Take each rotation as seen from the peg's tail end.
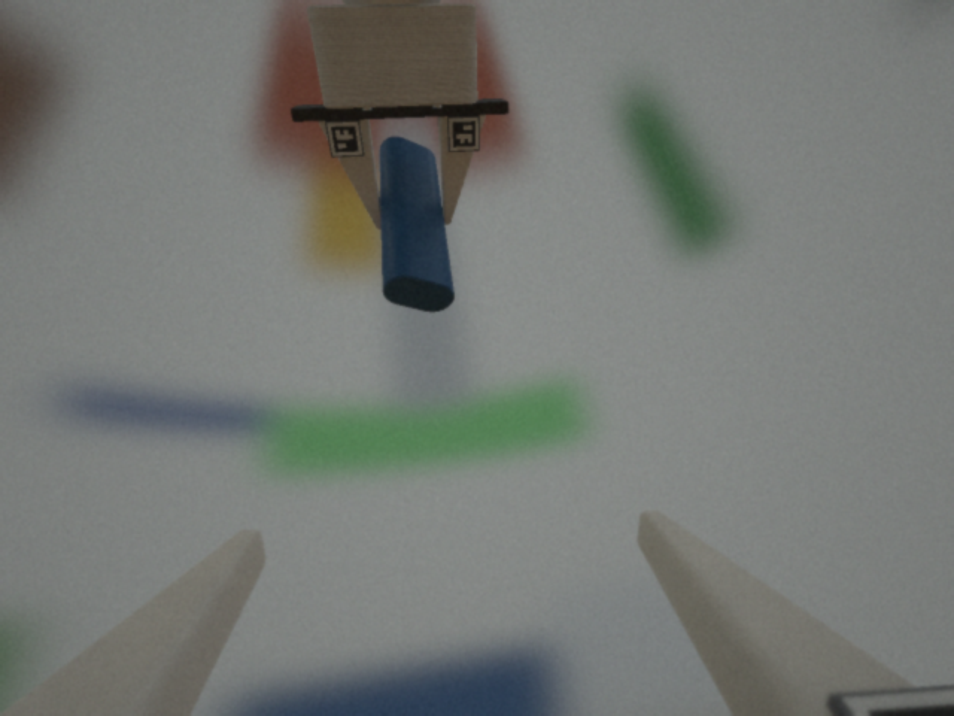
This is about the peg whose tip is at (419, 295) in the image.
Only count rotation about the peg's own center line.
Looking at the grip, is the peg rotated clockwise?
No
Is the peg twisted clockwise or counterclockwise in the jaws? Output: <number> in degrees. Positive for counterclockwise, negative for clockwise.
+26
